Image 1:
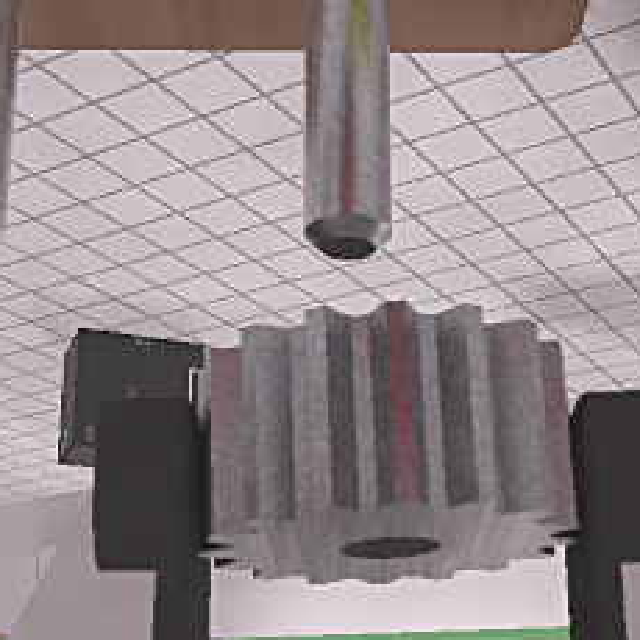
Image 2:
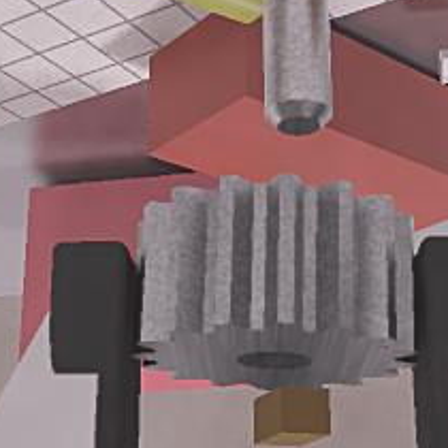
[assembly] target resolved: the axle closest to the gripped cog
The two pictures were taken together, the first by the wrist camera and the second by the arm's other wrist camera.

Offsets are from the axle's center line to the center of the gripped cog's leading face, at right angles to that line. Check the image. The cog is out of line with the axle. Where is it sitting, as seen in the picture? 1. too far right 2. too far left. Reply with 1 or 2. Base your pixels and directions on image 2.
2
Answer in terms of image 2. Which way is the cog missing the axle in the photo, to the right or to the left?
It's missing it to the left.
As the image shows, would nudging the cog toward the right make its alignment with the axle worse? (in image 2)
No
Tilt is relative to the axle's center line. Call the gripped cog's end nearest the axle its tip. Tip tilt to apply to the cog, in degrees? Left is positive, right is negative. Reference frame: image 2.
+2.0°
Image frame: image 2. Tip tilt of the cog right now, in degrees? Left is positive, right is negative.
-2.0°
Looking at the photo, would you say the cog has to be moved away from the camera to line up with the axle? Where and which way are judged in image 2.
No
